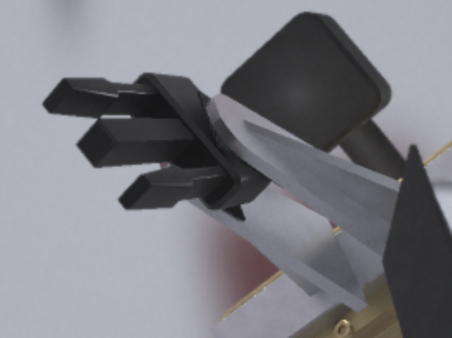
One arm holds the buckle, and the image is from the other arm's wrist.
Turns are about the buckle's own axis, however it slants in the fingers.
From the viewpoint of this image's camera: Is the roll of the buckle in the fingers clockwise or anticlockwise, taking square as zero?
anticlockwise
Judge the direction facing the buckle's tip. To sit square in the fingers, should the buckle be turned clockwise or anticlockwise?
clockwise
